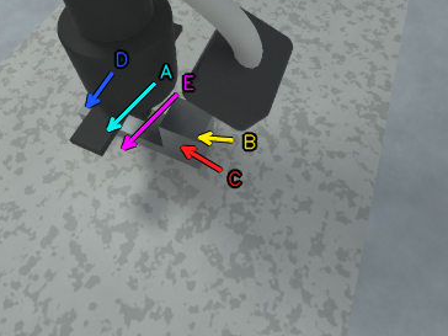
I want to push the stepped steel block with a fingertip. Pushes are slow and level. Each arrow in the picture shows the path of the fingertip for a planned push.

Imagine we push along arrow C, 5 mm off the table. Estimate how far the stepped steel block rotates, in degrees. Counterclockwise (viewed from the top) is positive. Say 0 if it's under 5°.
0
